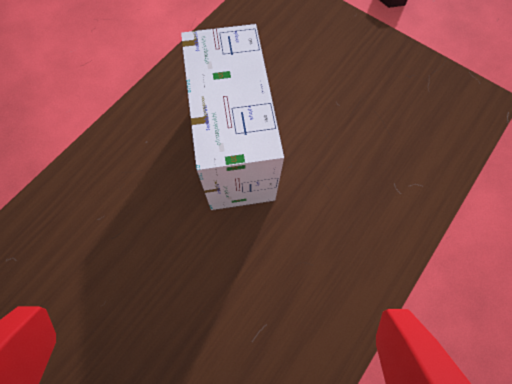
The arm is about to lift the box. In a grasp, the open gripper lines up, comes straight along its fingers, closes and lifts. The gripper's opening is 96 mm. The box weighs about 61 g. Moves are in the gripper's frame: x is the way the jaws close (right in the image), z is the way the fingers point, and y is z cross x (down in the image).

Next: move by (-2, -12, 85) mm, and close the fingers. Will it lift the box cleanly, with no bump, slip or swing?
No.
